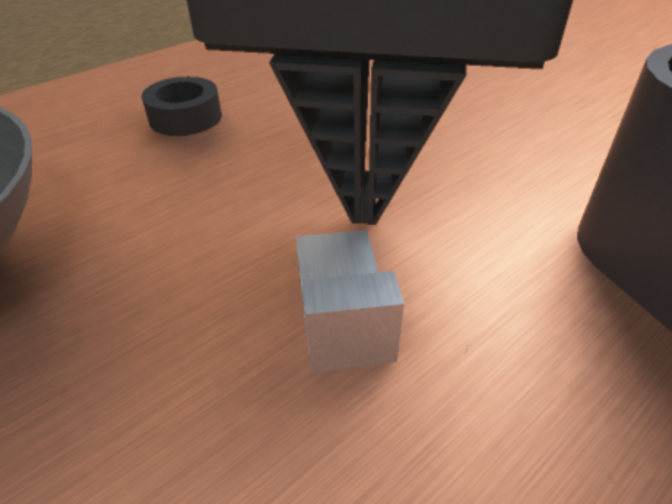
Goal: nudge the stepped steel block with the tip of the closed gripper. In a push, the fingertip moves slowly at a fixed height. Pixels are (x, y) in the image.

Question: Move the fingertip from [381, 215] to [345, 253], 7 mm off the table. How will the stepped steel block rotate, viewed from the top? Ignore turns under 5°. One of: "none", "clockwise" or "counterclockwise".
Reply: counterclockwise
